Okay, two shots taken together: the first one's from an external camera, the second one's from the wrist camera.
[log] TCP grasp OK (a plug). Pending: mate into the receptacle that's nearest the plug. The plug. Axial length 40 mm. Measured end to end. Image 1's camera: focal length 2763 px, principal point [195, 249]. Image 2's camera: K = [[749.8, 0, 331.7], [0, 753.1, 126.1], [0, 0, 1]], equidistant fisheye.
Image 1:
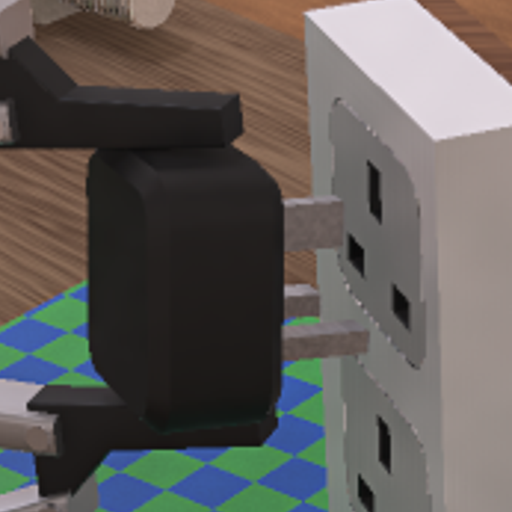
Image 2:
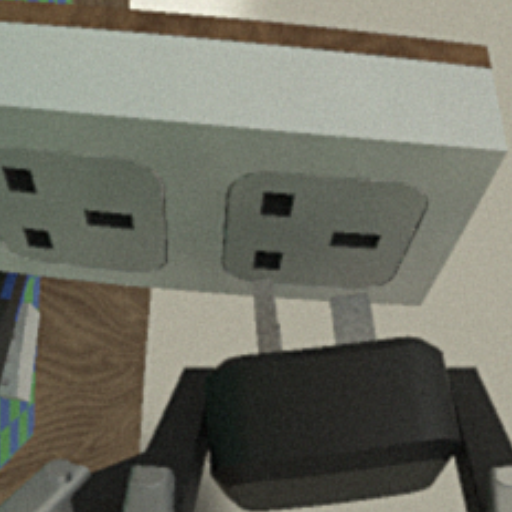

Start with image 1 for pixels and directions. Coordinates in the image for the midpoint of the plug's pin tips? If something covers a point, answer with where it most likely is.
[340, 263]
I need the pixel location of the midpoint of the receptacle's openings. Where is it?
[376, 231]
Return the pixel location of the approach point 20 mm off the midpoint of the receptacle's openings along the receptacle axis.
[266, 253]
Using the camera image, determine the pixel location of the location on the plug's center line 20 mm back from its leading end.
[228, 273]
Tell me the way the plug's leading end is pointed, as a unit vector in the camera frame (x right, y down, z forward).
[0.95, -0.08, 0.31]
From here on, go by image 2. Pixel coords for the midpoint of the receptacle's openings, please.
[318, 238]
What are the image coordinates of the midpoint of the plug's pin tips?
[313, 302]
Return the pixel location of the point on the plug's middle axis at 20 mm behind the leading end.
[325, 393]
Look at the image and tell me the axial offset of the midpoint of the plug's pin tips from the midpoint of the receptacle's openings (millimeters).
10
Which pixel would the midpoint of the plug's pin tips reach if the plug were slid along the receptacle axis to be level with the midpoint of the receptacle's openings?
[313, 259]
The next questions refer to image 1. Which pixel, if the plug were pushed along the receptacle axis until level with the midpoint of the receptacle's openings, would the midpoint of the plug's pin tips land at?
[395, 252]
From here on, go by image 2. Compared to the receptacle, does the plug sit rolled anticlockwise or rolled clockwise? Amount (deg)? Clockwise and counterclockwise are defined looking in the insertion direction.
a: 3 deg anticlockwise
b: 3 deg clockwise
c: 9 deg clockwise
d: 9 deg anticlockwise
d
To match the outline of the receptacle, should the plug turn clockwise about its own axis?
Yes
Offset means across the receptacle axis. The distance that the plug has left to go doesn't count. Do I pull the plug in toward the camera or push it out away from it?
Pull it in toward the camera, 9 mm.
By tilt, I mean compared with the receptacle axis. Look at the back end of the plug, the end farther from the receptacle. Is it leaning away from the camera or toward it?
Away
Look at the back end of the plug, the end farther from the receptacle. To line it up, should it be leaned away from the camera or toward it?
Toward it
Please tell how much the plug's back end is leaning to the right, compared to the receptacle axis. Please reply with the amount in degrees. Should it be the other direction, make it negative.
+7
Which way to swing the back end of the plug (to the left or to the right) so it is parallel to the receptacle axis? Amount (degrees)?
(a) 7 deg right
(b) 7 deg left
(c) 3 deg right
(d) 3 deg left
b
